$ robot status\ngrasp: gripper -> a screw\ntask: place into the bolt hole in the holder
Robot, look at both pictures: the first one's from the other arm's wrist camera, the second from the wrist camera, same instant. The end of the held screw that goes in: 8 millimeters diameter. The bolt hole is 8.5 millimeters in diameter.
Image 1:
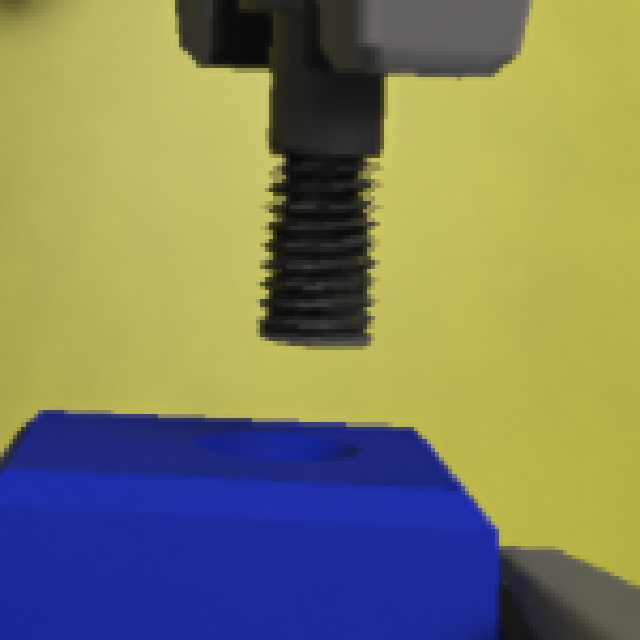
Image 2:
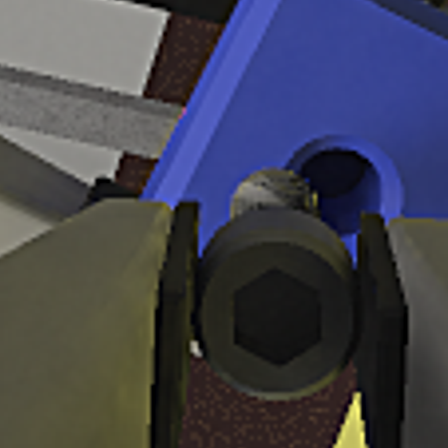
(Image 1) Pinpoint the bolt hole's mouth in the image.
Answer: (276, 445)

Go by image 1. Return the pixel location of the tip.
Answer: (314, 339)

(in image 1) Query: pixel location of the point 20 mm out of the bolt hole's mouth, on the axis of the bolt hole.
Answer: (285, 162)

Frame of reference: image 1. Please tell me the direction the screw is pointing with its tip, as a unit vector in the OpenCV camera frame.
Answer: [-0.05, 1.00, 0.00]

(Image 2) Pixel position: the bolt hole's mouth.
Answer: (339, 196)

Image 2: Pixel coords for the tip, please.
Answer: (274, 209)

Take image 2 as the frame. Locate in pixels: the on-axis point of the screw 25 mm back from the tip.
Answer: (276, 303)

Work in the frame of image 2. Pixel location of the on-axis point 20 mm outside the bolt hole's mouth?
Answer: (361, 262)

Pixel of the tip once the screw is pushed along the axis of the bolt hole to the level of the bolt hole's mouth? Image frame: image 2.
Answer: (270, 186)

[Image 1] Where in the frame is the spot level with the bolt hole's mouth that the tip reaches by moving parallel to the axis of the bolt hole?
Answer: (311, 463)

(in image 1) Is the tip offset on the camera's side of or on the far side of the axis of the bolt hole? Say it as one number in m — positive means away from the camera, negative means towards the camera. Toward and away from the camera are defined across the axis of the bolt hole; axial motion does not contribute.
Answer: -0.006

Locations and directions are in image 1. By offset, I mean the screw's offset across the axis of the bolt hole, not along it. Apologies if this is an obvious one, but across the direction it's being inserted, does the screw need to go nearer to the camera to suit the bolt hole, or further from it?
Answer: further

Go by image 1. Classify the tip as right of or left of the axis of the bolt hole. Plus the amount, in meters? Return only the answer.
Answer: right, 0.002 m

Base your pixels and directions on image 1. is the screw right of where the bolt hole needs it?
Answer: yes
